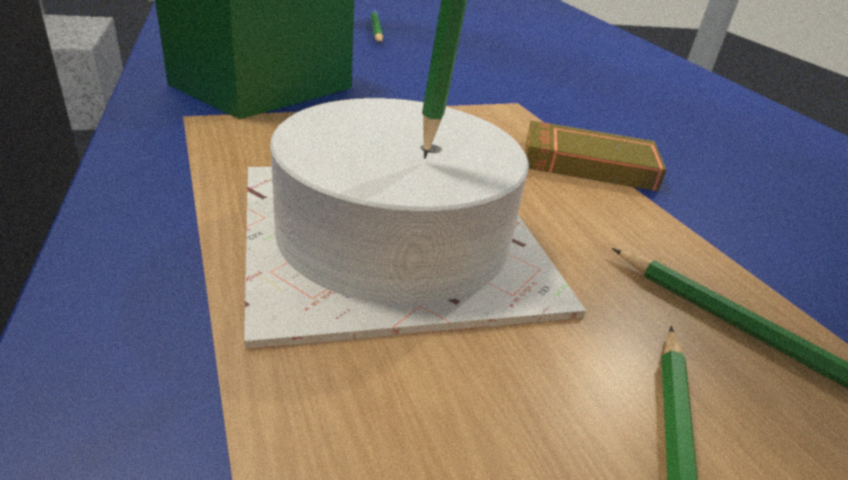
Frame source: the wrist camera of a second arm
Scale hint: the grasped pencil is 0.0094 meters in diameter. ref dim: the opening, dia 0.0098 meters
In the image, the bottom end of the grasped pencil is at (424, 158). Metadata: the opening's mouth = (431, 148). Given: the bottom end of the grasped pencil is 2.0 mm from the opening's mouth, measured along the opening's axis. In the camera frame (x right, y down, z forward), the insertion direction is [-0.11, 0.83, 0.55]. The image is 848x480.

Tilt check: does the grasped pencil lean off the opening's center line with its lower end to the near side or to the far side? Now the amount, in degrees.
Far side, 6°

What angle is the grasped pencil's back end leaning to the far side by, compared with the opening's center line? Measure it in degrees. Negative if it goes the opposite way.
-6

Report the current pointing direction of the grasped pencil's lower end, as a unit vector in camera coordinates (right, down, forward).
[-0.16, 0.76, 0.63]

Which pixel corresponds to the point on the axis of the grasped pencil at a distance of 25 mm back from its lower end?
(435, 103)

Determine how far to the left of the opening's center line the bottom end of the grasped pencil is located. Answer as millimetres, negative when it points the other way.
2

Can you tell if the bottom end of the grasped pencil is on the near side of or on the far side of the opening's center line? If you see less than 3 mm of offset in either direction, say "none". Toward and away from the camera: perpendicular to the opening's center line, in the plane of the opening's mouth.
Near side

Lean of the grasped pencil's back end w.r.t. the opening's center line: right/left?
Right

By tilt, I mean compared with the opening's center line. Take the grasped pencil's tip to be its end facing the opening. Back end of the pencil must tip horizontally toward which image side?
Left

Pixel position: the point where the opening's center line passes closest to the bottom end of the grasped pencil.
(431, 144)

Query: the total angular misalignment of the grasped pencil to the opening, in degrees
7°
